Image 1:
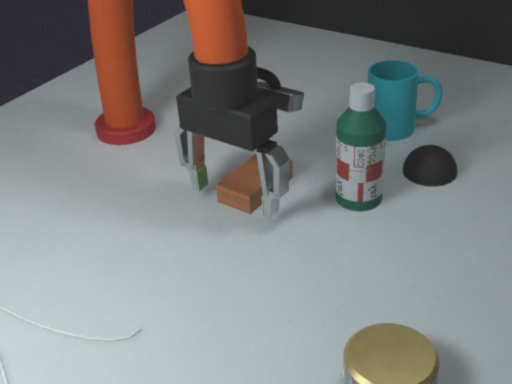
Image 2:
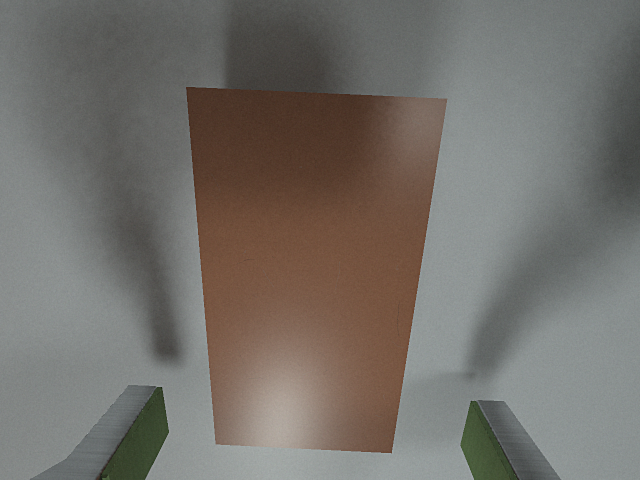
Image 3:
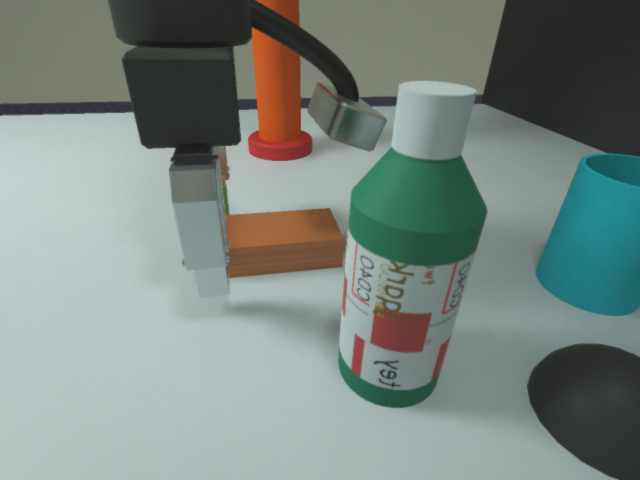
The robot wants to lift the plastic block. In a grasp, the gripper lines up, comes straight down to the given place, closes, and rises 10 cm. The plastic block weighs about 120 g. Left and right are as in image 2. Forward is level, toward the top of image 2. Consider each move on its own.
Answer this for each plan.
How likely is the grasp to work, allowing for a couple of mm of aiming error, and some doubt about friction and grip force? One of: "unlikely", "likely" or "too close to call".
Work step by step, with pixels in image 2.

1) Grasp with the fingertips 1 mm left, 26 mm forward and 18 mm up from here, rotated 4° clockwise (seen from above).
Open fingertips: (112, 377) and (497, 415)
Their height above the table: 32 mm
Way in: clear.
Between the pads: nothing. They close 6 mm short of it.
Answer: unlikely

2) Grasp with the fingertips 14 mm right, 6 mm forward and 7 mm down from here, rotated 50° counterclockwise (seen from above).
Open fingertips: (265, 463) and (467, 293)
Their height above the table: 8 mm
Way in: clear.
The fingers overlap it by 19 mm from their tips.
They meet a corner or a slope.
That's too steep for friction to hold.
Answer: unlikely
